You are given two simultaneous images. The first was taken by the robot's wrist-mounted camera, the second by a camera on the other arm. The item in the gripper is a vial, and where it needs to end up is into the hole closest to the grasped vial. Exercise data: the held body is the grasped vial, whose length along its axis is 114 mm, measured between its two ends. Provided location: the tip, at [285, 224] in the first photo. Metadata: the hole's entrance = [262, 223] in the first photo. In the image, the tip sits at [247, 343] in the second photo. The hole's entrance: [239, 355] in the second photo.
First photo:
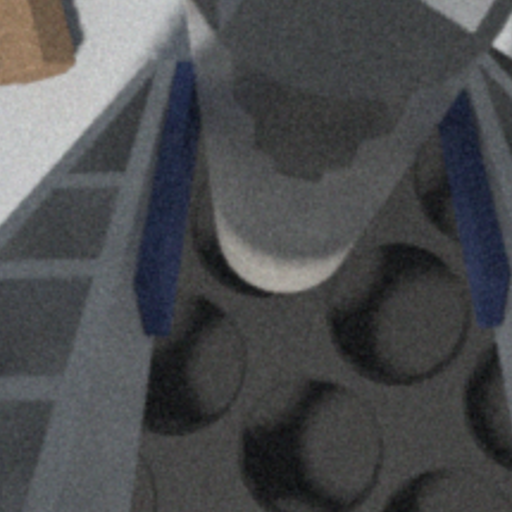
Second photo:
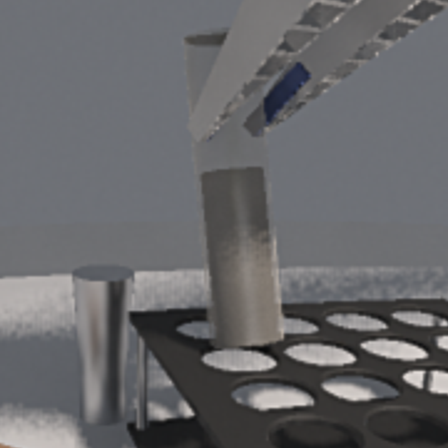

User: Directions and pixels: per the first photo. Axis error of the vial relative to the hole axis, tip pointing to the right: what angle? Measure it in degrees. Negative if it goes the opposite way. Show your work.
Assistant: Tip at [285, 224]
50 mm back along its center line: [301, 157]
If it were straight, that would be at [271, 248]
The difference has a component of 29.2 px to the right
At about 6.95 px/mm, that's 29.2 / 6.95 = 4.2 mm
Its tail end leans asin(4.2 / 50) = 5° that way, so its tip points to the left
Answer: -5
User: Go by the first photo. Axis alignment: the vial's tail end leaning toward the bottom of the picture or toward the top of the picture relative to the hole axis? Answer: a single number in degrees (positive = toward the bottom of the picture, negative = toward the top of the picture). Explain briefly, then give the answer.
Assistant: Tip at [285, 224]
50 mm back along its center line: [301, 157]
If it were straight, that would be at [271, 248]
The difference has a component of 90.3 px toward the top of the picture
At about 6.97 px/mm, that's 90.3 / 6.97 = 13.0 mm
Its tail end leans asin(13.0 / 50) = 15° that way, so its tip points toward the bottom of the picture
Answer: -15
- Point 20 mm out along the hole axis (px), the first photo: [255, 231]
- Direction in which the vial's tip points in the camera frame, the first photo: [-0.09, 0.30, 0.95]
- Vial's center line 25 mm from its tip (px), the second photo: [241, 275]
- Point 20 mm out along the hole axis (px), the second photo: [243, 303]
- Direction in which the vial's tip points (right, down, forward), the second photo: [0.09, 0.97, 0.22]
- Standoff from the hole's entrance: 3.4 mm
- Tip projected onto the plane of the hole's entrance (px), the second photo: [246, 352]
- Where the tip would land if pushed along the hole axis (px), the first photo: [285, 223]
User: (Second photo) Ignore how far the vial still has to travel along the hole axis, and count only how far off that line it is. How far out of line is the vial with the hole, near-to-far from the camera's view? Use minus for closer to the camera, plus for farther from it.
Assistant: +3.9 mm
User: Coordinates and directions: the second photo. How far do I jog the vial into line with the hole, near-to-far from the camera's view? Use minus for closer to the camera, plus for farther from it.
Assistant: -3.9 mm
